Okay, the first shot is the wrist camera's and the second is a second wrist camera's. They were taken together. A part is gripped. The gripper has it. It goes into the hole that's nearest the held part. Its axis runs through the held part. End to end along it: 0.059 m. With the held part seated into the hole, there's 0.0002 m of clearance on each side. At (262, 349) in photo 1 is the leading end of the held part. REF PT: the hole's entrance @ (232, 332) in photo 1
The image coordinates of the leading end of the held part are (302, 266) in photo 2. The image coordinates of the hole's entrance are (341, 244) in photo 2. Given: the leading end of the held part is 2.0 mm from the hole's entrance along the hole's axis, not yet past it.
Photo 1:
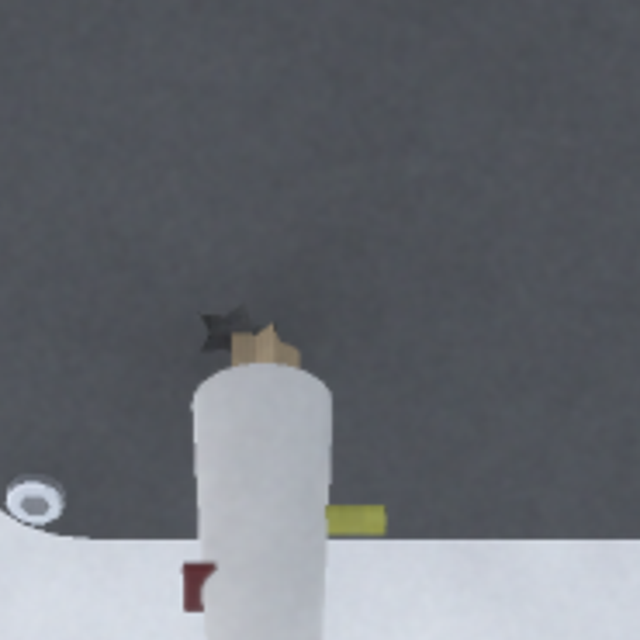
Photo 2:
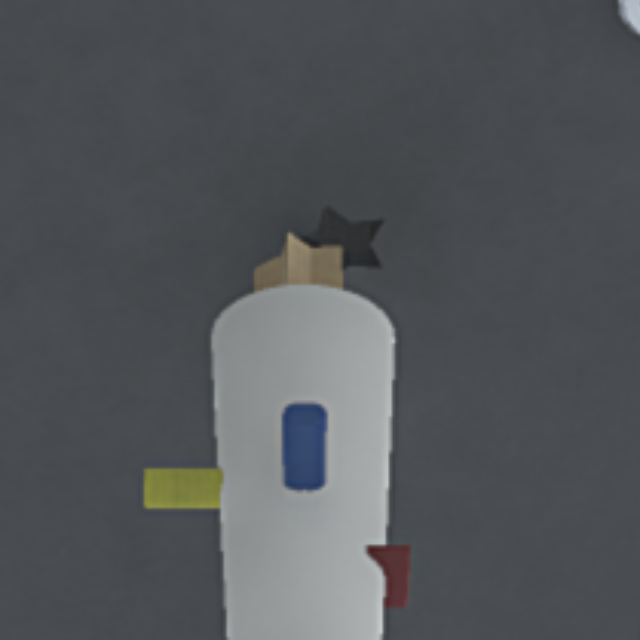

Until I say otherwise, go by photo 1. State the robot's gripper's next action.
Shift the part 2 mm to the left. Then guide it straight in.
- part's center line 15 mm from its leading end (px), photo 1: (263, 488)
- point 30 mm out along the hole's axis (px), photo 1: (229, 630)
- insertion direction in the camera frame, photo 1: [0.00, -0.76, 0.65]
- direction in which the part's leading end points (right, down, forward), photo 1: [0.00, -0.76, 0.65]
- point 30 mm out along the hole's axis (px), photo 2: (349, 631)
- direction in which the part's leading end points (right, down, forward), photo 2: [0.00, -0.76, 0.65]
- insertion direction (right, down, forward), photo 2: [0.00, -0.76, 0.65]
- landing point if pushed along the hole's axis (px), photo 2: (302, 244)
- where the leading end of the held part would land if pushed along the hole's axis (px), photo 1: (262, 332)
